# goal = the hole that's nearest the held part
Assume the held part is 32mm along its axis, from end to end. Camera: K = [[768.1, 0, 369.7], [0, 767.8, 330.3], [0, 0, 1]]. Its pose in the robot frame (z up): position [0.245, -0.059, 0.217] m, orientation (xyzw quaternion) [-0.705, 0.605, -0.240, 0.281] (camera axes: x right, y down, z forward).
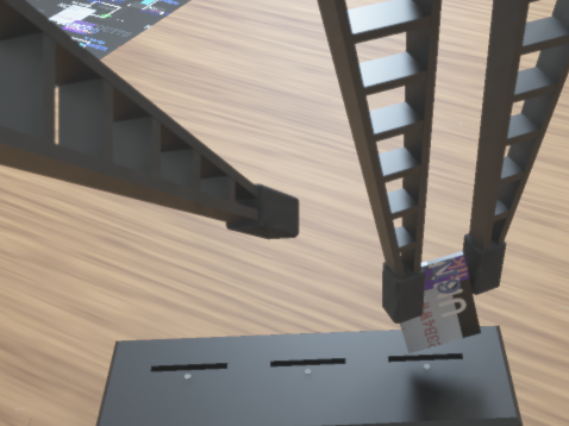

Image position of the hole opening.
[425, 357]
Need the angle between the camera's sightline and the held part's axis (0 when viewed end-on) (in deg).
48 deg
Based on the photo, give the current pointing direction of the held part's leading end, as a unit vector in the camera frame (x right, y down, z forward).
[0.25, 0.72, 0.64]
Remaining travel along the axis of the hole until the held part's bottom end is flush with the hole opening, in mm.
6.2 mm
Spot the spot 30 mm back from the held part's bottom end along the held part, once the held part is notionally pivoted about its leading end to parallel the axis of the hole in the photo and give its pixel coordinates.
[451, 272]
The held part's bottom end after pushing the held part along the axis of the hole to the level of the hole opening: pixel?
[443, 354]
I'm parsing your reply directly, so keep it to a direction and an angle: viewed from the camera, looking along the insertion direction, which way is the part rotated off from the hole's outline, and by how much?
counterclockwise 5°
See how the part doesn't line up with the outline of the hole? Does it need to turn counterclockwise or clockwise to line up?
clockwise
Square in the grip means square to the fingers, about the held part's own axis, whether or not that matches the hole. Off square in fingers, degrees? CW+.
+20°
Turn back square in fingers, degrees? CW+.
-20°
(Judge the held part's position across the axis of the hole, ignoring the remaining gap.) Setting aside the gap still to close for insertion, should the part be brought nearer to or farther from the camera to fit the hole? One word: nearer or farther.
nearer
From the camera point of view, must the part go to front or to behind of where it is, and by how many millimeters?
To front, 2.0 mm
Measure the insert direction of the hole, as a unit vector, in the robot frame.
[0.00, 0.00, -1.00]
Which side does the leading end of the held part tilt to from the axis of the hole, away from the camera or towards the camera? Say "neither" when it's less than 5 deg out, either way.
neither
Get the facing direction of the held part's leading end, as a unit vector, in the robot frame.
[-0.05, -0.26, -0.96]
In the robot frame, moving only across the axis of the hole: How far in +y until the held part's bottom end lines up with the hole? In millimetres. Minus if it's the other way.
5.6
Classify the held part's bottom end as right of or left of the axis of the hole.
Right
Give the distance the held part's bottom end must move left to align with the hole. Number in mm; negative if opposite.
5.6
